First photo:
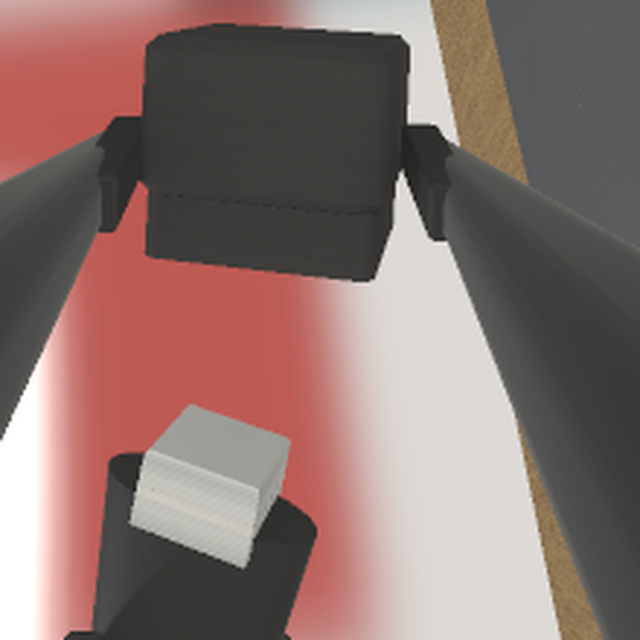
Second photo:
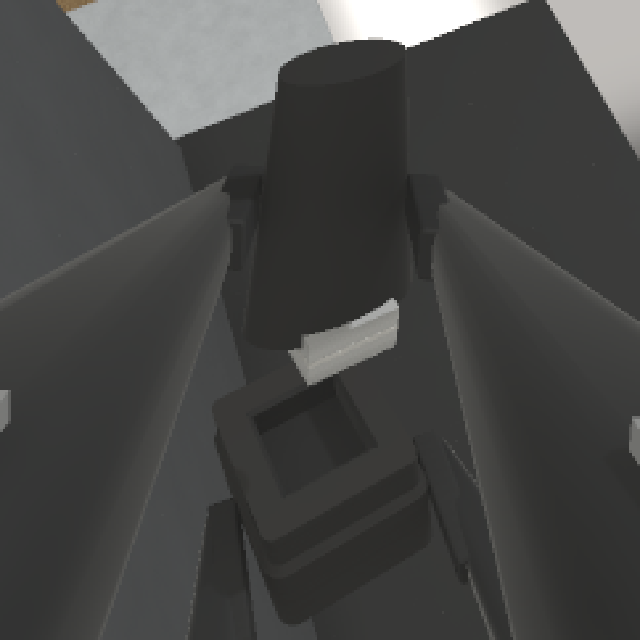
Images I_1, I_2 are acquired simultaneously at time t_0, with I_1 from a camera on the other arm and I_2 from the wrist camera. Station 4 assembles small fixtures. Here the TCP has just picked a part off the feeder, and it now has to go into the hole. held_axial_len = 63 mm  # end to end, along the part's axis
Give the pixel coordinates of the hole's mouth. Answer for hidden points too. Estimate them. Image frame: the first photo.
(278, 236)

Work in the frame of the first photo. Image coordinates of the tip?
(221, 443)

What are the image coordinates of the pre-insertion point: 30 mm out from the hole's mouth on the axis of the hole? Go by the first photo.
(269, 422)

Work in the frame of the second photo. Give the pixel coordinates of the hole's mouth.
(310, 429)

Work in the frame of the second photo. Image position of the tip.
(328, 331)

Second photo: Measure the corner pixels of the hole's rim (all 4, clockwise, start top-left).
(251, 414), (332, 372), (372, 444), (285, 492)

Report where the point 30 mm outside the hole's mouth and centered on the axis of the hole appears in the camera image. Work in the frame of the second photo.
(290, 339)

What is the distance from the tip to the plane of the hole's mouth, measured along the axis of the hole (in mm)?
32 mm

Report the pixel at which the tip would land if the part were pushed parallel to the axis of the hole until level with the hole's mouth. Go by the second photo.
(346, 429)

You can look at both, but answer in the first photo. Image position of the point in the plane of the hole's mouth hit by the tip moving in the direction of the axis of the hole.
(232, 239)

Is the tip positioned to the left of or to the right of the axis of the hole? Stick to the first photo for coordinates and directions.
left

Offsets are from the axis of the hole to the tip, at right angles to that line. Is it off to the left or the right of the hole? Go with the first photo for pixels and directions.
left

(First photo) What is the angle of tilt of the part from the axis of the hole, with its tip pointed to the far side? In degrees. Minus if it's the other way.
1

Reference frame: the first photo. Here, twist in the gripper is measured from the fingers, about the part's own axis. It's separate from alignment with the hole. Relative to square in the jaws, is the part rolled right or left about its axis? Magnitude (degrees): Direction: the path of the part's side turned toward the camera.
left, 31°

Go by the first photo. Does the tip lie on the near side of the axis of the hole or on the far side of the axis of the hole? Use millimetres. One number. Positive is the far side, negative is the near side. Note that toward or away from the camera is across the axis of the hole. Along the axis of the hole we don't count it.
-3

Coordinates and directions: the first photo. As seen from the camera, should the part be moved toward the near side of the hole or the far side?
far

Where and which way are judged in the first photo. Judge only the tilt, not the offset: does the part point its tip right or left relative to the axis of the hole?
right

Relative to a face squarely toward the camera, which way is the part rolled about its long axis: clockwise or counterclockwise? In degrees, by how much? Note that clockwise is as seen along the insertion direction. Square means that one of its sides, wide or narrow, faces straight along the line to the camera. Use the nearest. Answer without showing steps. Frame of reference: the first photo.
counterclockwise, 13°

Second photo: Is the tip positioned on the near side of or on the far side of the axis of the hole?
near side
